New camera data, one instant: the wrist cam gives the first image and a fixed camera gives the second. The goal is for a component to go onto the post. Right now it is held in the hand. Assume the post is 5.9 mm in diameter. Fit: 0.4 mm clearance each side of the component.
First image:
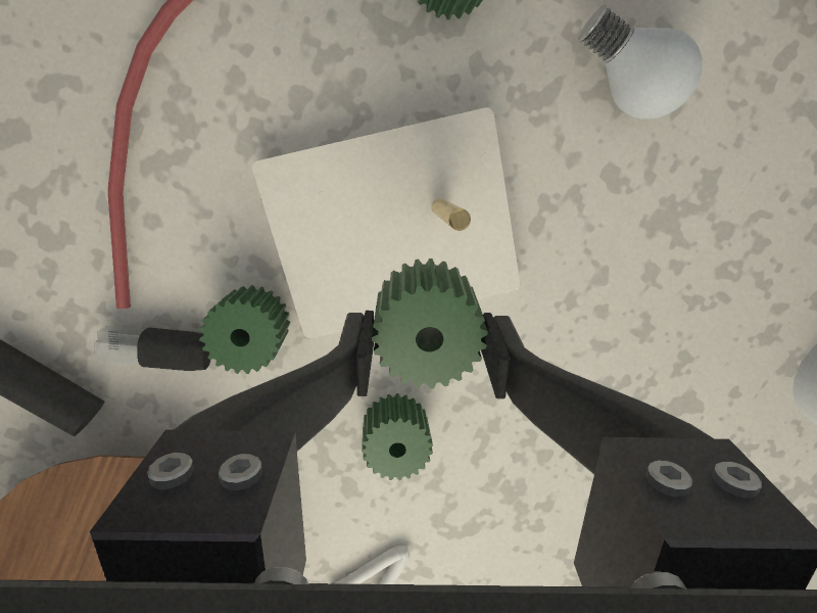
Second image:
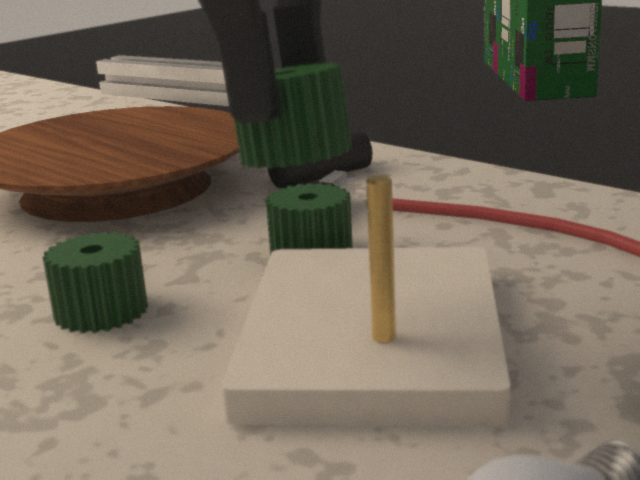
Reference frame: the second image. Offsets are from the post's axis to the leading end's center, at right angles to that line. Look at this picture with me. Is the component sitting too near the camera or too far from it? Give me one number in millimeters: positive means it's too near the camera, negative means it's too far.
-15.9 mm
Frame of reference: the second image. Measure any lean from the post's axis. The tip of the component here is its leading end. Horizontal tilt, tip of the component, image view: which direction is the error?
Right
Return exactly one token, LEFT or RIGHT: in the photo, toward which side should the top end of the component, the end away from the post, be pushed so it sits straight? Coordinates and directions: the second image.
RIGHT
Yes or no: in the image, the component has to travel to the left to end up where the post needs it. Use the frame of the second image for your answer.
No
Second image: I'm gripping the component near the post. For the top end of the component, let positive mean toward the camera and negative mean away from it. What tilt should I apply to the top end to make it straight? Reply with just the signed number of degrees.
5
